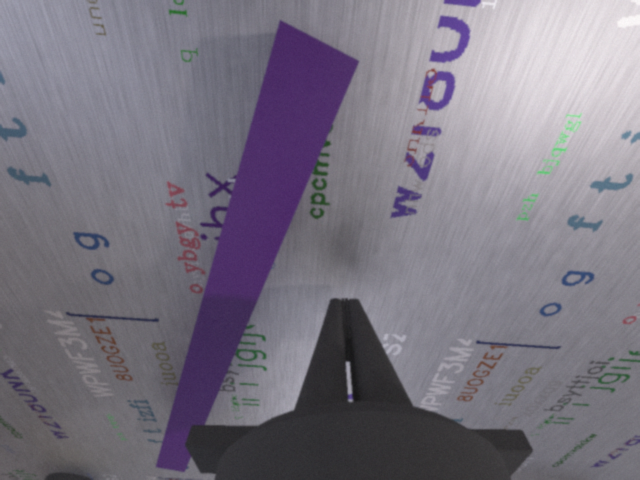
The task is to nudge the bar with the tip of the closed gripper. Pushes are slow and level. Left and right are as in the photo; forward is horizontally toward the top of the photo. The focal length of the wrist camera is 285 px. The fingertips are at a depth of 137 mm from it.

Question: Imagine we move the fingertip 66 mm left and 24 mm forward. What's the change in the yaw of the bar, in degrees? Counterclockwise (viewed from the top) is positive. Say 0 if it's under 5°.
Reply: 17

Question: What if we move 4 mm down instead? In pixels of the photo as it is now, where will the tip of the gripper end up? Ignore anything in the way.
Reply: (343, 303)

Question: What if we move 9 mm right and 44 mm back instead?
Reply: (356, 366)

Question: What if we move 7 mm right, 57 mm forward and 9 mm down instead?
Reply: (366, 191)
